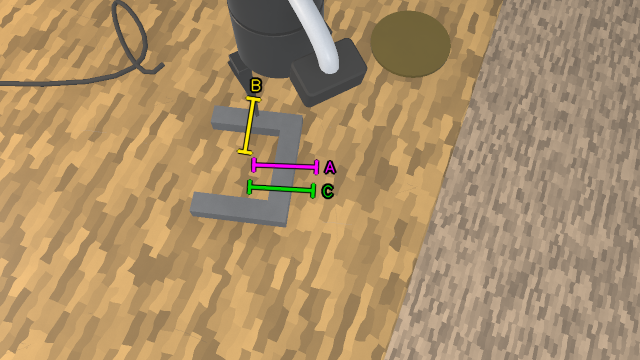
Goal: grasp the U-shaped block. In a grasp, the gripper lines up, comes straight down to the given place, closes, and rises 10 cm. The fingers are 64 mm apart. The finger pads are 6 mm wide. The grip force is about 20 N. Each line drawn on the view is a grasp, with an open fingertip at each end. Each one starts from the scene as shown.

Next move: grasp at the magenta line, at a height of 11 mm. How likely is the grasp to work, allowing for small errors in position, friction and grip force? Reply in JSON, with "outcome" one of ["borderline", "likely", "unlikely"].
{"outcome": "likely"}

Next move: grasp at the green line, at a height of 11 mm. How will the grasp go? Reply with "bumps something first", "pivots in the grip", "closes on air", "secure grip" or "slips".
secure grip
